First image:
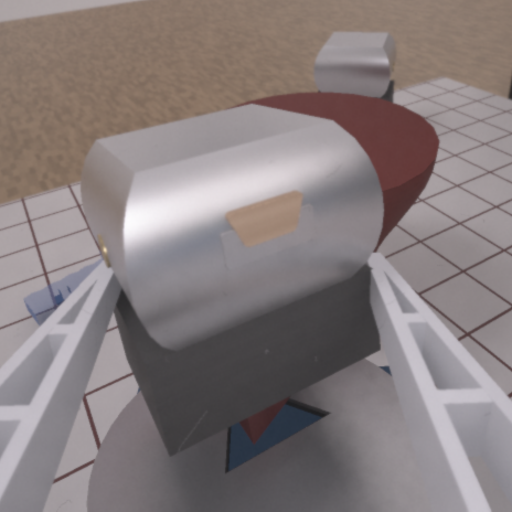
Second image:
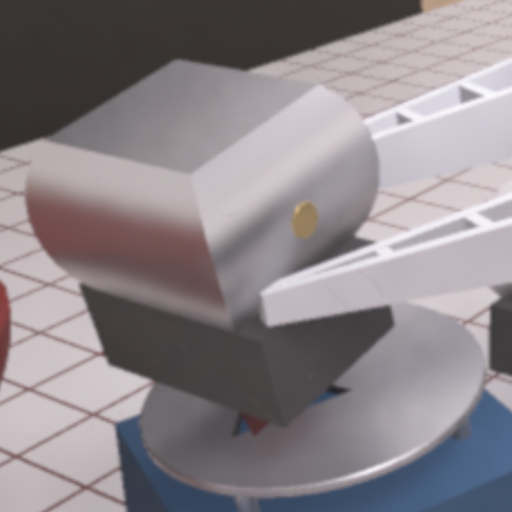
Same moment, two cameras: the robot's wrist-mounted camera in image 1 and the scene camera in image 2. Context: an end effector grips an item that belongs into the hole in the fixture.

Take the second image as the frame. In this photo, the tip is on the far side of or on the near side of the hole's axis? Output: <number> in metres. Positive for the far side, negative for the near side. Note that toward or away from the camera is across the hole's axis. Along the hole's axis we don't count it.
-0.0022

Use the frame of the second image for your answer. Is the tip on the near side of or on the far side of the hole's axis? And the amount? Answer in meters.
Near side, 0.0022 m

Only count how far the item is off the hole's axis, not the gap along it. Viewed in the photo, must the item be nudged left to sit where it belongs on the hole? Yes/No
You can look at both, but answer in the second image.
No

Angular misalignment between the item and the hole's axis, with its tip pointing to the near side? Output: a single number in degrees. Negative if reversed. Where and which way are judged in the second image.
-5.2

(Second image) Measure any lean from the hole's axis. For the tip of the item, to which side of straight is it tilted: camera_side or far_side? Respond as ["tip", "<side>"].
["tip", "far_side"]

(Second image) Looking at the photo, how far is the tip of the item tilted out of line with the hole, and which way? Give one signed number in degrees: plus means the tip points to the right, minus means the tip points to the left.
2.2°

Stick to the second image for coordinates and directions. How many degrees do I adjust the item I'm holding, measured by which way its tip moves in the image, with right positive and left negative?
-2.2°

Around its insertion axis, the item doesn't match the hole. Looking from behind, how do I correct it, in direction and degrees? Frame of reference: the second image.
Clockwise by 26.5°

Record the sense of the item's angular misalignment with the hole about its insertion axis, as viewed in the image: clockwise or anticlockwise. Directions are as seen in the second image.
anticlockwise
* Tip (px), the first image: (257, 403)
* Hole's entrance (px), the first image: (262, 418)
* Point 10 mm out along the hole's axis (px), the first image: (260, 390)
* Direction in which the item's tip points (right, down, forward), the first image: [0.14, 0.94, 0.31]
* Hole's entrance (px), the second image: (278, 397)
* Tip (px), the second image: (266, 398)
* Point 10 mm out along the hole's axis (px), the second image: (271, 363)
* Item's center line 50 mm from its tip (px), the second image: (216, 229)
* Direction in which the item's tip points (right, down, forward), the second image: [0.15, 0.80, 0.58]
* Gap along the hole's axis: 0.0018 m
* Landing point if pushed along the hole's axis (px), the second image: (267, 404)
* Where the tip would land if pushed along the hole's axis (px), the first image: (258, 408)
